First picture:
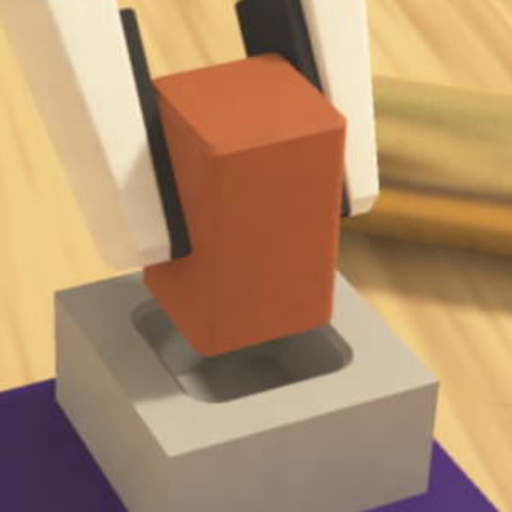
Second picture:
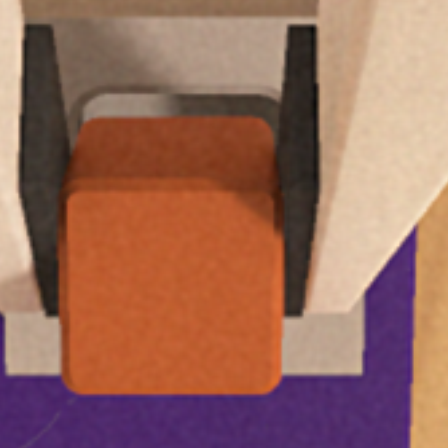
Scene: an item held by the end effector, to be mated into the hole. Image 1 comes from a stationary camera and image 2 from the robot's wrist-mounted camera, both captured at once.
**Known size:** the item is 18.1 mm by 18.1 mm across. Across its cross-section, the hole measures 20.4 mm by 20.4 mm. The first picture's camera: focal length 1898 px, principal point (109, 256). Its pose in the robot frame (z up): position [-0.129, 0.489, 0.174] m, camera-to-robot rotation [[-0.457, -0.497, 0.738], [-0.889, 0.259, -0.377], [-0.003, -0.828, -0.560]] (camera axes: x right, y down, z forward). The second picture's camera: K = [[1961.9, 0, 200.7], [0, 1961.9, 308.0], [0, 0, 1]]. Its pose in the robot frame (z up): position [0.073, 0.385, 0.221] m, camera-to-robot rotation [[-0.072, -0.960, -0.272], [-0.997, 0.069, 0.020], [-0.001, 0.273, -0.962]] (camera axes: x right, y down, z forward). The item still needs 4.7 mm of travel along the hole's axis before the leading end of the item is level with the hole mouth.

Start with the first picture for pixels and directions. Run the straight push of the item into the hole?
Yes. It's lined up and straight, so guide it straight in.

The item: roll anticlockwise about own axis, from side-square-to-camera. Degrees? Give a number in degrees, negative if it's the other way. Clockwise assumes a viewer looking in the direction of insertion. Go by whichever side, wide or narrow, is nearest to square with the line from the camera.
+28

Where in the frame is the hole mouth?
(240, 334)

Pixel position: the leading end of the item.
(235, 304)

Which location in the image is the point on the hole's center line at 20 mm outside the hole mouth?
(246, 197)

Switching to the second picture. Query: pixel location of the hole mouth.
(183, 200)

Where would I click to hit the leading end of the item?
(175, 210)

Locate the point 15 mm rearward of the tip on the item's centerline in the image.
(173, 249)

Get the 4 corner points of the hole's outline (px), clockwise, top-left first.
(76, 95), (290, 95), (288, 302), (80, 302)

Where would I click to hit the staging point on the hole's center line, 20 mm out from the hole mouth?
(181, 251)

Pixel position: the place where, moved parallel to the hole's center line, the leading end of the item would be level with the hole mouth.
(176, 199)

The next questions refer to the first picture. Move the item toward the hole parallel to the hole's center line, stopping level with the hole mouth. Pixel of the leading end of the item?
(234, 335)
